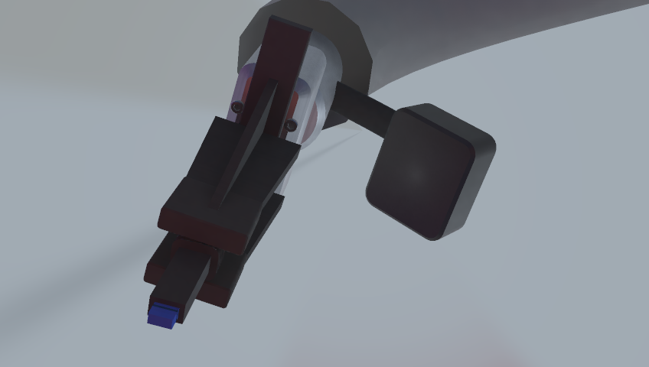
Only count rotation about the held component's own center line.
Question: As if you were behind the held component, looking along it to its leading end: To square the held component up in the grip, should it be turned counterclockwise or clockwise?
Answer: Counterclockwise
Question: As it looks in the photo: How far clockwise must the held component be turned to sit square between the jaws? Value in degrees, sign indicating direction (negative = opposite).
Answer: 5
